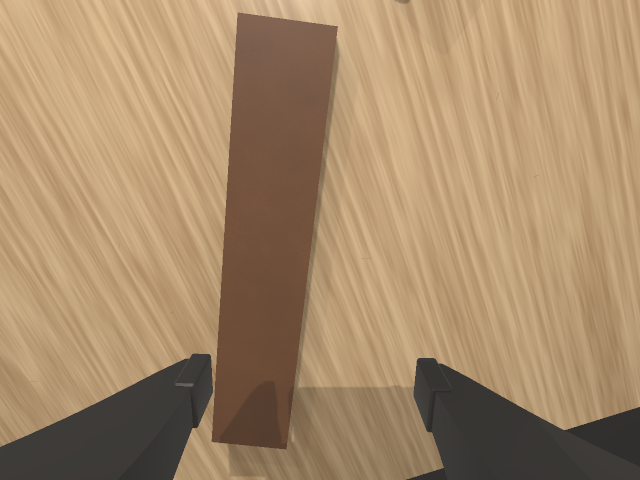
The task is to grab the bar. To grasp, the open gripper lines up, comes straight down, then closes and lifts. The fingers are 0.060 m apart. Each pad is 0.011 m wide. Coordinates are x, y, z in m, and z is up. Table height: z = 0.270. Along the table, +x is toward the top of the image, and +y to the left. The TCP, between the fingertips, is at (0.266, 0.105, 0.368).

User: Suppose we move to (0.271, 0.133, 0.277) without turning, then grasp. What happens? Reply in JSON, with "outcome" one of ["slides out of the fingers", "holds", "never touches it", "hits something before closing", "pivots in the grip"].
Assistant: {"outcome": "holds"}
